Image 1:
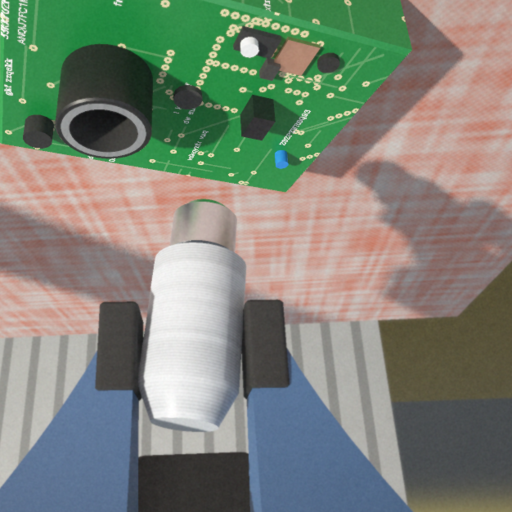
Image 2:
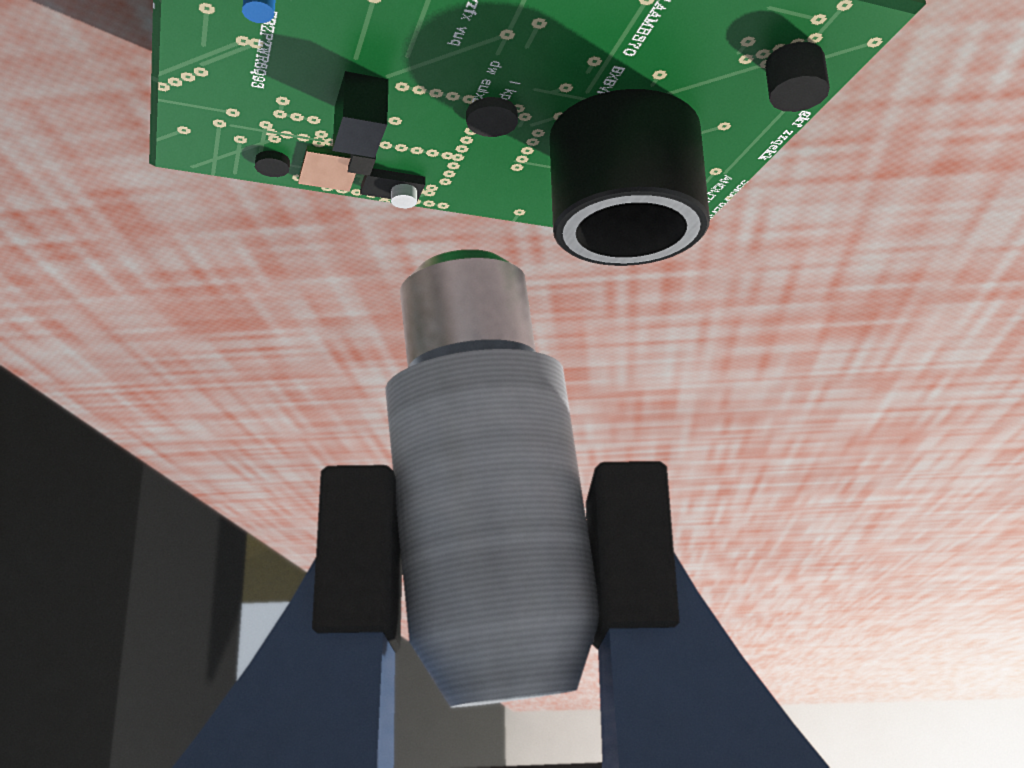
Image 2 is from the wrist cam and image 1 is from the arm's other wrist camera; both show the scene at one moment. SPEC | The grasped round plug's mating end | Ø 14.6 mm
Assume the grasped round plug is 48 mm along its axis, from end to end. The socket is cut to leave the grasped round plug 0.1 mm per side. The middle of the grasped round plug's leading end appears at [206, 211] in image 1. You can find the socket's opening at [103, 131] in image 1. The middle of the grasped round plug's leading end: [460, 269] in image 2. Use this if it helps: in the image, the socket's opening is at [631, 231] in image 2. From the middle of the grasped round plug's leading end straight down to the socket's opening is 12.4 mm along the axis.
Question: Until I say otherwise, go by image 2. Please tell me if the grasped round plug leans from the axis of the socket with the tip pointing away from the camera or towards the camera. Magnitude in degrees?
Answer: 2.8 degrees towards
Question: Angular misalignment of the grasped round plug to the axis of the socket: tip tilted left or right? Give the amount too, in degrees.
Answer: 6.1 degrees left
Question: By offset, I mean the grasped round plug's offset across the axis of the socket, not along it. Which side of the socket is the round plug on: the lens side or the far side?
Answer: the lens side
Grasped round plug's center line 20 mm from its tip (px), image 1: [198, 290]
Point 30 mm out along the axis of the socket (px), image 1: [95, 256]
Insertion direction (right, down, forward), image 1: [-0.02, -0.91, 0.42]
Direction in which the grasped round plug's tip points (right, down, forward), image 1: [0.09, -0.88, 0.46]
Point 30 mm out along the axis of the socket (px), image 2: [645, 446]
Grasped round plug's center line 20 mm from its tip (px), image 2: [481, 433]
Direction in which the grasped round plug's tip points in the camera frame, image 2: [-0.13, -0.94, 0.32]
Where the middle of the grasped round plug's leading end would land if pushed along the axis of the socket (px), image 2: [460, 177]
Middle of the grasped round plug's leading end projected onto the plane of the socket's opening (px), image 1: [205, 166]
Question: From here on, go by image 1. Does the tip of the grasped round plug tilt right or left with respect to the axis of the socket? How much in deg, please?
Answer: 6.4 degrees right
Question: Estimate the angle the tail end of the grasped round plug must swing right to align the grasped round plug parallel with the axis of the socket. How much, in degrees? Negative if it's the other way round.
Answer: 6.4
